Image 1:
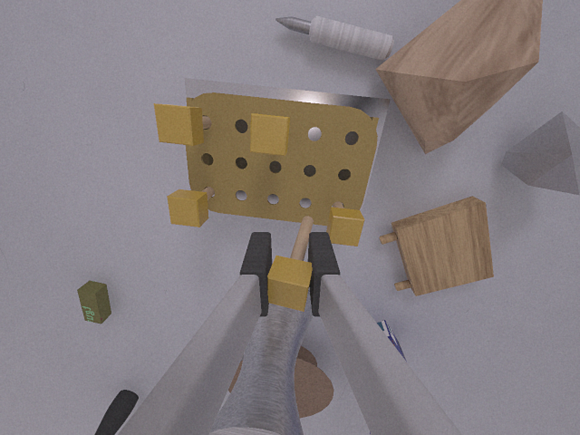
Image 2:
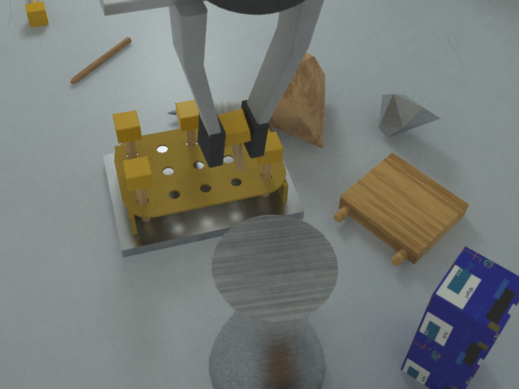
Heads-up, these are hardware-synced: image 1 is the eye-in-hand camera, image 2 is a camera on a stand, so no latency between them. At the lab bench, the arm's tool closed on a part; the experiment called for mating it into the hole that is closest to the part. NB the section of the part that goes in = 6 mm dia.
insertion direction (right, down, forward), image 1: [0.07, -0.42, 0.91]
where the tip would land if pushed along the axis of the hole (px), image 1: (308, 208)
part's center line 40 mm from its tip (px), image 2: (234, 132)
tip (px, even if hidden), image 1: (308, 219)
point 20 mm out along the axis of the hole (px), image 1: (304, 217)
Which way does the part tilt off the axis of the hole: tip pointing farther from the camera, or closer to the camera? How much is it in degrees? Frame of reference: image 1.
closer, 8°
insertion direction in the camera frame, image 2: [-0.03, 0.62, 0.78]
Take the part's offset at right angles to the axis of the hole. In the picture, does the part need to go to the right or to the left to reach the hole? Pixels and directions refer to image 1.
It needs to go to the left.
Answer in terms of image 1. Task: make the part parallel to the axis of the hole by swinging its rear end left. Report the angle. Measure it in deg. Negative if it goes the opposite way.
-9
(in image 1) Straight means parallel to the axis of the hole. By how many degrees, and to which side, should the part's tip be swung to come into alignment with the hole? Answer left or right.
9 degrees, left
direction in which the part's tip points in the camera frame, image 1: [0.22, -0.54, 0.81]
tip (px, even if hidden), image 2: (240, 167)
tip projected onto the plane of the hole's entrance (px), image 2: (240, 184)
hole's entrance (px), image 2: (236, 181)
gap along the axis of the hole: 16 mm
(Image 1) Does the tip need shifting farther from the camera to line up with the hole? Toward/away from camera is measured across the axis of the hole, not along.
no
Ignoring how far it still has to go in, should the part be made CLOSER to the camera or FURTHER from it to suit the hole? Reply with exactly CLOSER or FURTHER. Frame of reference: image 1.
CLOSER
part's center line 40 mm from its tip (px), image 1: (292, 275)
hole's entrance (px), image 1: (305, 203)
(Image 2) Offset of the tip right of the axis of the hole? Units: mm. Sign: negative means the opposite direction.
3
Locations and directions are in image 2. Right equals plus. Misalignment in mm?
3 mm
